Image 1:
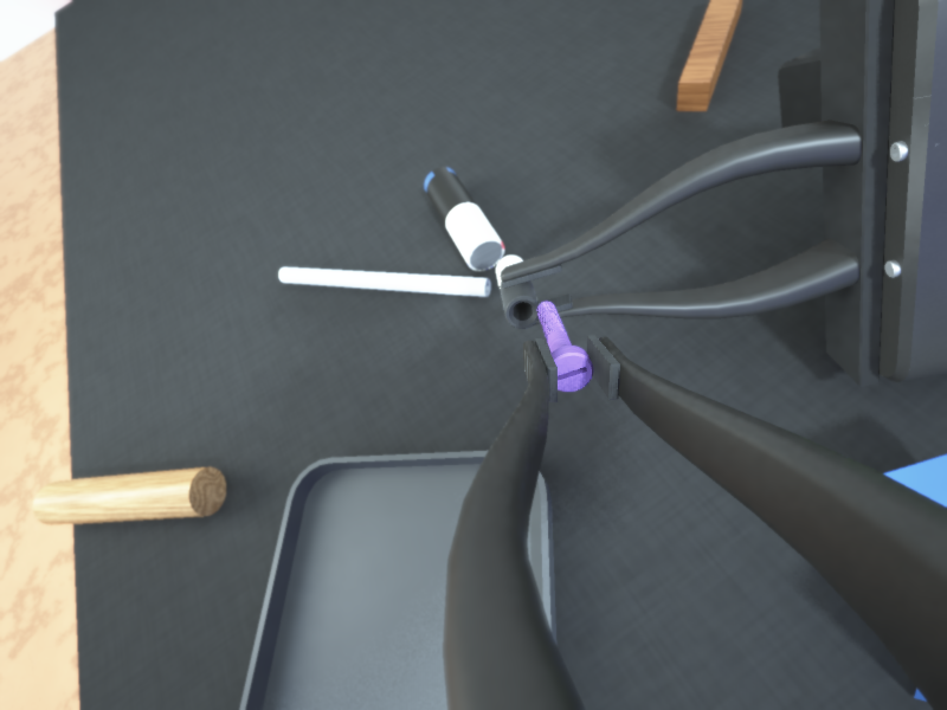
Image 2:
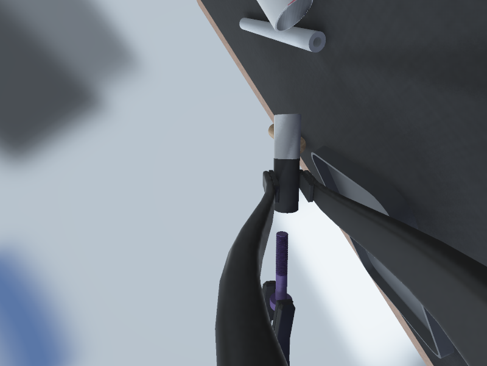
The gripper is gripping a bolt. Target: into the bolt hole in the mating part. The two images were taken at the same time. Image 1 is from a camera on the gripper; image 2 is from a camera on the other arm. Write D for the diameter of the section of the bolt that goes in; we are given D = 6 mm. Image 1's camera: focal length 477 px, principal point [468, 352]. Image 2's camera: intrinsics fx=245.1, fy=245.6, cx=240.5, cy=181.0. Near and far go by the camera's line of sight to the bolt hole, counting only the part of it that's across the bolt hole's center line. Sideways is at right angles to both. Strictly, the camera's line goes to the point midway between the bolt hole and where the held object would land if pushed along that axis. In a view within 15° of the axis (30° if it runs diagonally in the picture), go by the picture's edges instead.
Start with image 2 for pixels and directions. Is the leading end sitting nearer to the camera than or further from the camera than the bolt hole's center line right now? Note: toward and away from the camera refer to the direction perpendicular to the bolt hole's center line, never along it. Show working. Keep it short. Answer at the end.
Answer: Image 2: leading end at [282, 233], bolt hole at [285, 209]
Image 1: leading end at [545, 309], bolt hole at [523, 313]
Let g be the gap along the axis, d the offset away from image 2's camera, and s the offset to the right in image 2
s ≈ -1.6 mm
In image 2 it looks 11.7 mm out along the axis: 0.95 g - 0.31 d = 11.7
In image 1 it looks 7.3 mm across the axis (right is positive): -0.97 d + 0.24 s = 7.3
Solving: g = 9.7 mm, d = -7.9 mm
Final answer: Nearer
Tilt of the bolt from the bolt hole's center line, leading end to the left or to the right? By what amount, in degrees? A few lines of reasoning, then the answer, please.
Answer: Leading end at [282, 233]
30 mm back along its center line: [281, 288]
If it were straight, that would be at [281, 288]
The difference has a component of 0.0 px to the right
At about 1.99 px/mm, that's 0.0 / 1.99 = 0.0 mm
Its back end leans asin(0.0 / 30) = 0° that way
Final answer: 0 degrees
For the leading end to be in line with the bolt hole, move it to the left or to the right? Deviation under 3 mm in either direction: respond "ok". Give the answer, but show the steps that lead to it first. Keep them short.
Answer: Leading end at [282, 233], bolt hole at [285, 209]
Gap along the axis ≈ 9.7 mm
Pushed straight in, it lands at [282, 214]
Its miss has a component of 3.2 px to the left
Scale that way ≈ 2.06 px/mm
Offset = 3.2 / 2.06 = 1.6 mm
Final answer: ok
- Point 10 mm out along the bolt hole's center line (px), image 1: [526, 325]
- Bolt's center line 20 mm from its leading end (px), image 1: [556, 337]
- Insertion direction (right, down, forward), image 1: [-0.01, -0.47, 0.88]
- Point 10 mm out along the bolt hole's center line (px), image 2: [285, 227]
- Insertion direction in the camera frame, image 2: [-0.02, -0.98, -0.21]
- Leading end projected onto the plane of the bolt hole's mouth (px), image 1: [541, 298]
